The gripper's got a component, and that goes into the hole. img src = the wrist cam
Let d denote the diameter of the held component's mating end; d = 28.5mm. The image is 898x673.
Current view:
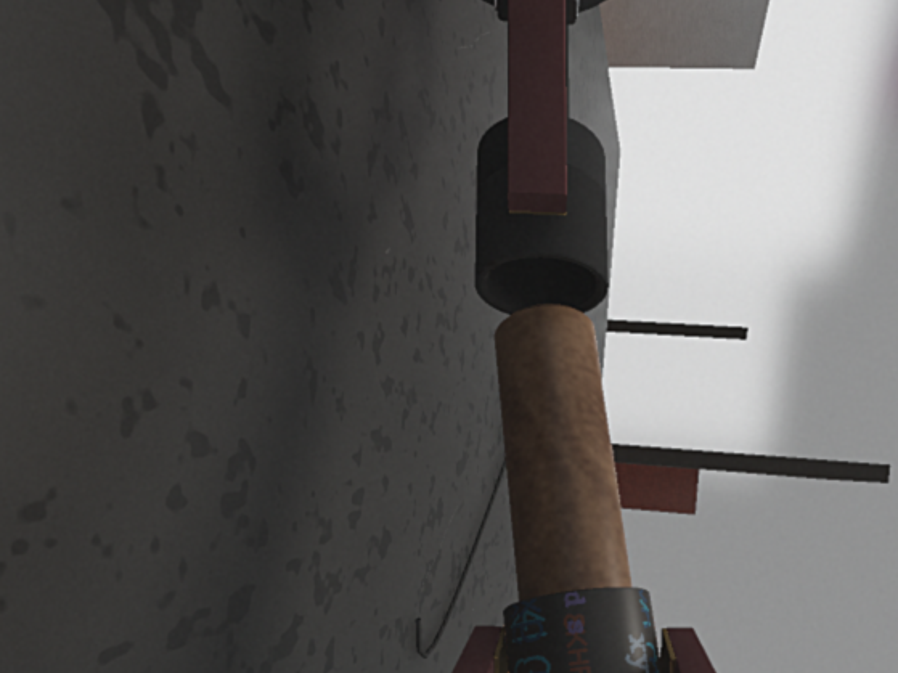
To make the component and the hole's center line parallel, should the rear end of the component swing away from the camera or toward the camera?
Away
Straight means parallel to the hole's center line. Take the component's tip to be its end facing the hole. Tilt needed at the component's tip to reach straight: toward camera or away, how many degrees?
Toward, 7.2°
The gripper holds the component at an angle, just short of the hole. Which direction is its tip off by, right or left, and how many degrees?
Left, 5.7 degrees
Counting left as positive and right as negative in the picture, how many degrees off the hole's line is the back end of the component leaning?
-5.7°
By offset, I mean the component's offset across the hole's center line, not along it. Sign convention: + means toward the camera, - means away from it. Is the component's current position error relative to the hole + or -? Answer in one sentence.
The error is -.
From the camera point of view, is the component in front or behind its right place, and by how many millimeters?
Behind, 11.0 mm
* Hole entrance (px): (542, 290)
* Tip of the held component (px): (544, 329)
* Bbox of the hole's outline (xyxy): [486, 260, 596, 315]
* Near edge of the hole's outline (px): (542, 260)
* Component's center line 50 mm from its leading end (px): (564, 496)
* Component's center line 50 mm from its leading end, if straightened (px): (544, 502)
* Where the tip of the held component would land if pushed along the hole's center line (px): (544, 309)
